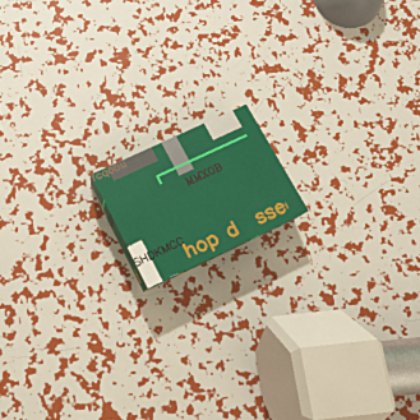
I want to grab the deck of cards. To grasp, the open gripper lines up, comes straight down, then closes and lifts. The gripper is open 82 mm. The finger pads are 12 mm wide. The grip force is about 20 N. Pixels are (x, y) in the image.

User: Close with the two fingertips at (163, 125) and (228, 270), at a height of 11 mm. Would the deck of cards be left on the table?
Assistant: No.
